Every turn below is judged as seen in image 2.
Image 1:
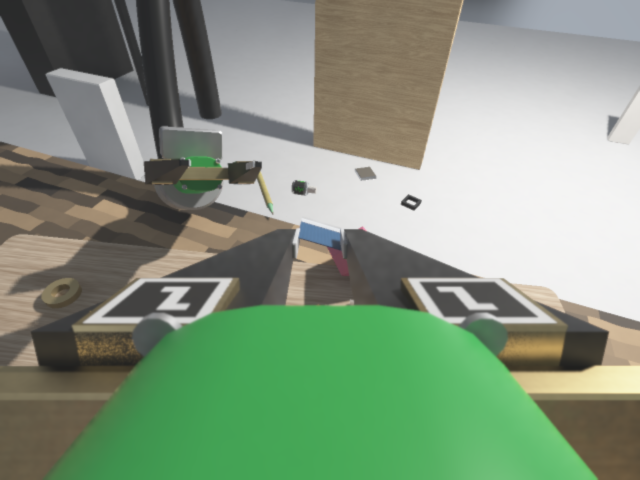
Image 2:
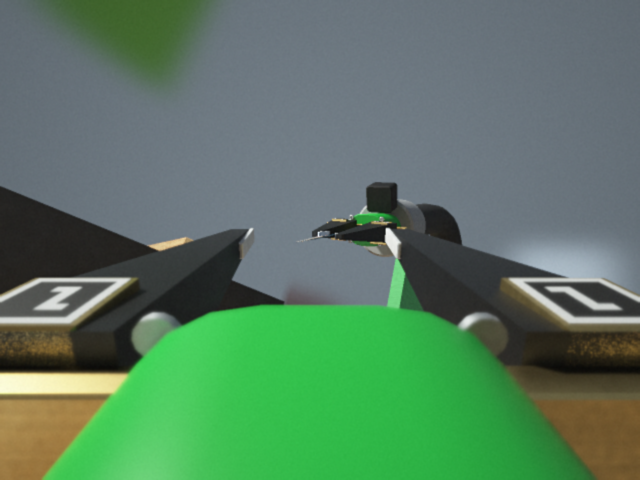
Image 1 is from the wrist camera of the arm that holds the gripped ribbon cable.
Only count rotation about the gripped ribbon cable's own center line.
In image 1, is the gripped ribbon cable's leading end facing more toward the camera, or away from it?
Away
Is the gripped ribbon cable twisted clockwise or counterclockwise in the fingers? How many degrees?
Counterclockwise, 17°
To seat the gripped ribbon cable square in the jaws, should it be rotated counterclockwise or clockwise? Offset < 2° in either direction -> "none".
Clockwise
